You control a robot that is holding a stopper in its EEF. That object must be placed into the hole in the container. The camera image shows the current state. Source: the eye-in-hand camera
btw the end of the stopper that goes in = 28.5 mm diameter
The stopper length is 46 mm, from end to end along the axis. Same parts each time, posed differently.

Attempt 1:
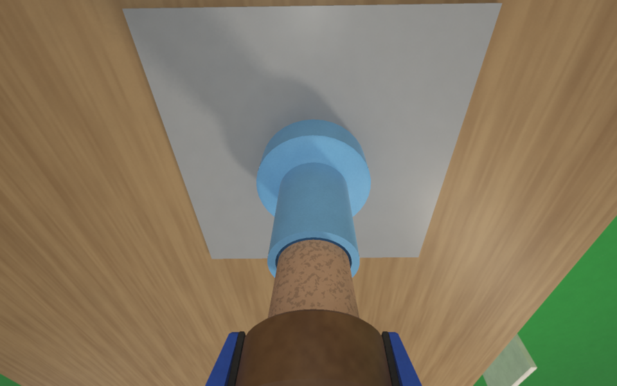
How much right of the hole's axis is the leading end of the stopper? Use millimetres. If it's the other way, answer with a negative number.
0.0
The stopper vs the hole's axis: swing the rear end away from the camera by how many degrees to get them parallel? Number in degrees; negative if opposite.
0
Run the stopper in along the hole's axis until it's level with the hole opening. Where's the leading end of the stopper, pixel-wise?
[313, 264]
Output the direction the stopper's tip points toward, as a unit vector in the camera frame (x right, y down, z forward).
[0.00, -0.61, 0.79]

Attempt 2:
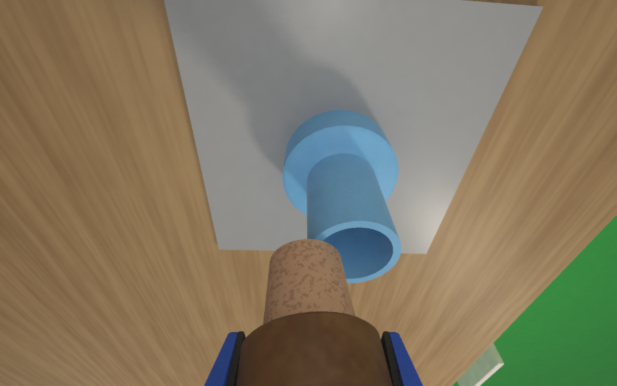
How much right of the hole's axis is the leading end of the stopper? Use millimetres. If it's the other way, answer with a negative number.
-18.3
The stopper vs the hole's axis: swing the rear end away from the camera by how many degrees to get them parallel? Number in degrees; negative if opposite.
-1
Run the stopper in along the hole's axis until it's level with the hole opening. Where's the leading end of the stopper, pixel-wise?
[305, 261]
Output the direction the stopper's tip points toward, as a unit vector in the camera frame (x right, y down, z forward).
[-0.08, -0.63, 0.77]

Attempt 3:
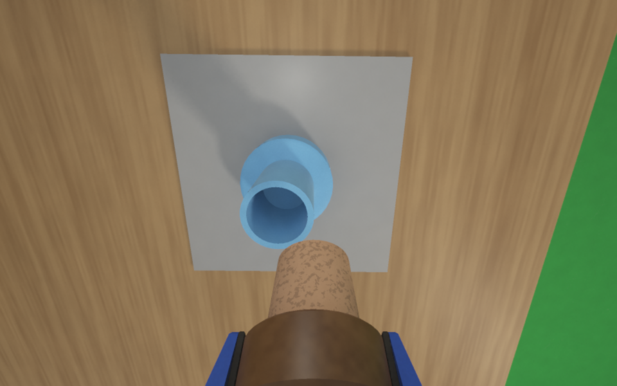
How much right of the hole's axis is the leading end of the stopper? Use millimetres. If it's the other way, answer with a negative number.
18.0
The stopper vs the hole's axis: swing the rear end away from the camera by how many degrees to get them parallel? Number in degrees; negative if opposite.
-18
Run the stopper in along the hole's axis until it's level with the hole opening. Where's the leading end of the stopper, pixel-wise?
[313, 230]
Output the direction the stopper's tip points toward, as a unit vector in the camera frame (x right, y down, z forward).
[0.00, -0.61, 0.79]

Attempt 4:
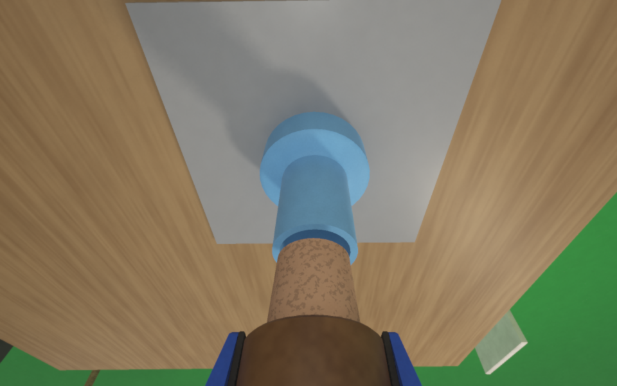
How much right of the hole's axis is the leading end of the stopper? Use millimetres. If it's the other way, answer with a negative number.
-0.6
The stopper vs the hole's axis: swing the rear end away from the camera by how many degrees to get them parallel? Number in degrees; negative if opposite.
0
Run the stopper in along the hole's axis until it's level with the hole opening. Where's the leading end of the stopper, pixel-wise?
[313, 245]
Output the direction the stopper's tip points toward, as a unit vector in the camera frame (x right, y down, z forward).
[0.00, -0.66, 0.75]

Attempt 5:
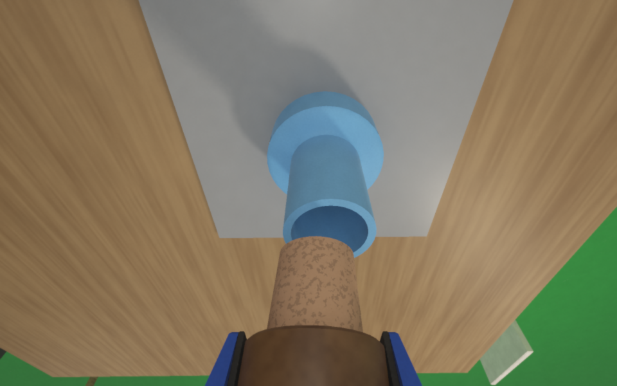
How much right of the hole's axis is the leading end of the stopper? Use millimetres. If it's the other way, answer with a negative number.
-5.0
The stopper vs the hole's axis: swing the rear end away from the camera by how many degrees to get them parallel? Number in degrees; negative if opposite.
-9
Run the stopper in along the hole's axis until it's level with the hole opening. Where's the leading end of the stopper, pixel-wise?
[316, 242]
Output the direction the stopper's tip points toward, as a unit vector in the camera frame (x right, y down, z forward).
[0.03, -0.75, 0.66]

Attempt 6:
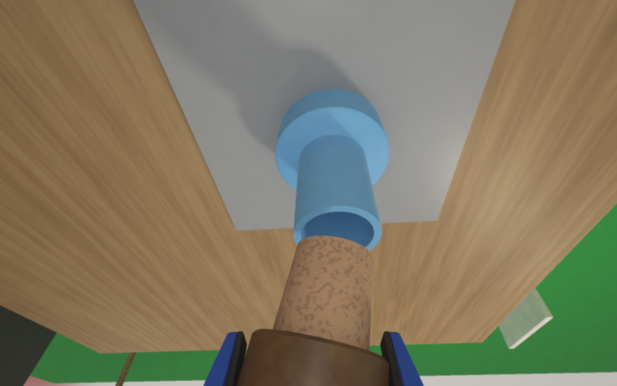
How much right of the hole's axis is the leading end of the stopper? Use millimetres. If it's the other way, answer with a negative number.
-1.5
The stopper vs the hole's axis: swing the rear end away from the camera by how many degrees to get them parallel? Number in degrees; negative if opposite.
-10
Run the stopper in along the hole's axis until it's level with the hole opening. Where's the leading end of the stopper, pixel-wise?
[332, 227]
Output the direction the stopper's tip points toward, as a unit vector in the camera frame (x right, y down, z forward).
[0.20, -0.82, 0.54]

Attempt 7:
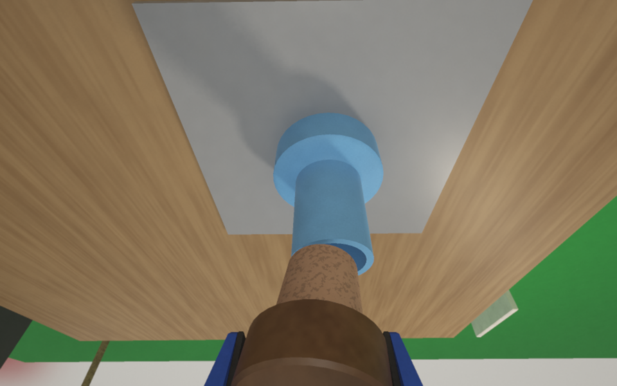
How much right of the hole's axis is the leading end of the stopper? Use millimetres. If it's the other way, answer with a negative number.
-4.1
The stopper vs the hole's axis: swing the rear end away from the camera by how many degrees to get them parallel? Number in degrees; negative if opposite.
18
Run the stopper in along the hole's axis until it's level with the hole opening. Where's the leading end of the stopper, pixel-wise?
[321, 253]
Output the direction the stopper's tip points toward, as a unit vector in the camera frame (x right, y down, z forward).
[0.09, -0.49, 0.86]

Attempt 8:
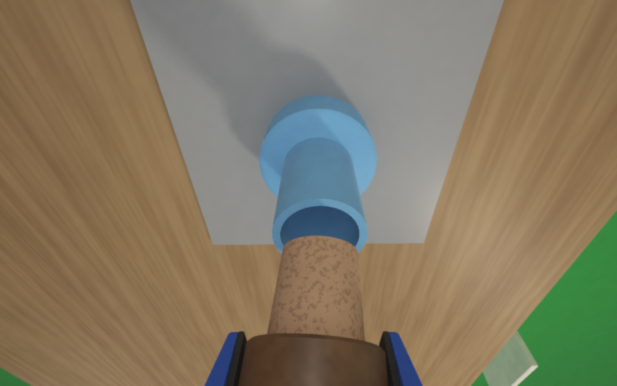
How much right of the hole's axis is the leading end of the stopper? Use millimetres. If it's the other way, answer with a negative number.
0.0
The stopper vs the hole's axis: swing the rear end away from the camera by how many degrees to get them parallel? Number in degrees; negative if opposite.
-17
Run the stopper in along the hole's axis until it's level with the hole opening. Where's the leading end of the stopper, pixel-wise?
[319, 242]
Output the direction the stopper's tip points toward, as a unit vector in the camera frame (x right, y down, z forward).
[0.06, -0.81, 0.58]
